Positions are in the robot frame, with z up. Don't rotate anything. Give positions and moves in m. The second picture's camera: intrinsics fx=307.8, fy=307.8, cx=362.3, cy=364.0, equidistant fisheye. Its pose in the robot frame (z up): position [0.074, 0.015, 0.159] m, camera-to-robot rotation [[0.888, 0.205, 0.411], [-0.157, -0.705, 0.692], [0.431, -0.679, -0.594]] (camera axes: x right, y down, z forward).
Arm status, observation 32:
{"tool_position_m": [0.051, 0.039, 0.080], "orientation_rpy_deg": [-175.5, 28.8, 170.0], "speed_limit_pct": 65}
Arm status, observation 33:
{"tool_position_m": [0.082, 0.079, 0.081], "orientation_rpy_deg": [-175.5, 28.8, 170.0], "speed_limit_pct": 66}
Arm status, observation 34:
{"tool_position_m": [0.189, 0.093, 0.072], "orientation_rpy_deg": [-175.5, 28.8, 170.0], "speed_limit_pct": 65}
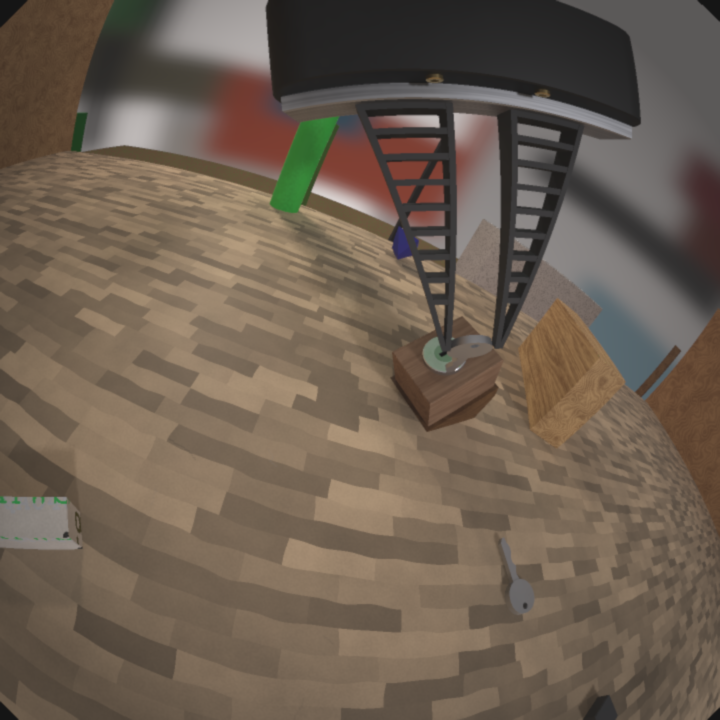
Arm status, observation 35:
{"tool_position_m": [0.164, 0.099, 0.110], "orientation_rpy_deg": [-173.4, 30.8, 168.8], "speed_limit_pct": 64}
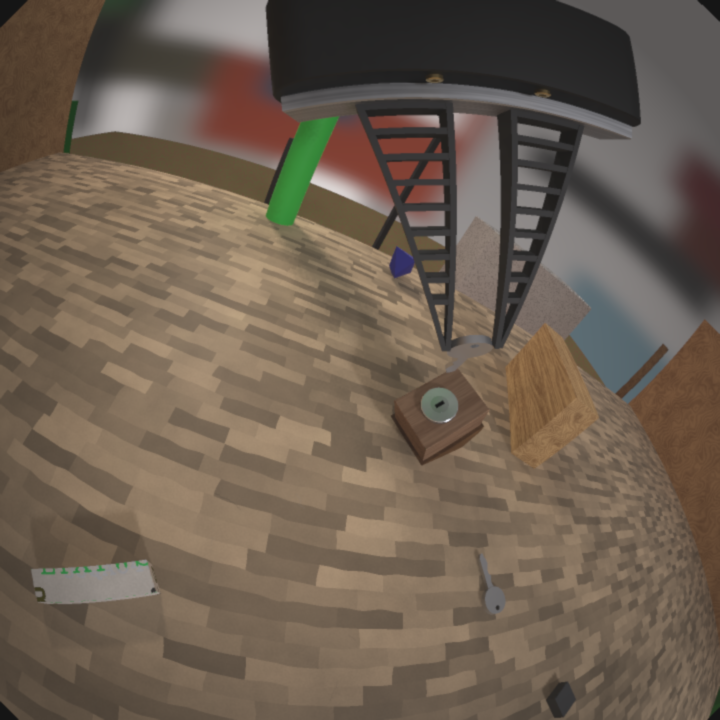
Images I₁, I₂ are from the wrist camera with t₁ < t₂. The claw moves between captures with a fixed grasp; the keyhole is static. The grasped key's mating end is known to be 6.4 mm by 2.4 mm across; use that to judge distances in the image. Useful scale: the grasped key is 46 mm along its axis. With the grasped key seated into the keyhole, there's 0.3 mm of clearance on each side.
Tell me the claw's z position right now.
0.110 m
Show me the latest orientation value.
[-173.4, 30.8, 168.8]
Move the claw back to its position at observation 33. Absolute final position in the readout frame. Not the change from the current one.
[0.082, 0.079, 0.081]
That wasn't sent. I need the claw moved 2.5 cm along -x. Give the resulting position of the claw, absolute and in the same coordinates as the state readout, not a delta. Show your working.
Now at [0.164, 0.099, 0.110]
Move by [-0.025, 0.000, 0.000]
x: 0.164 - 0.025 = 0.139
y: 0.099 + 0.000 = 0.099
z: 0.110 + 0.000 = 0.110
Answer: [0.139, 0.099, 0.110]
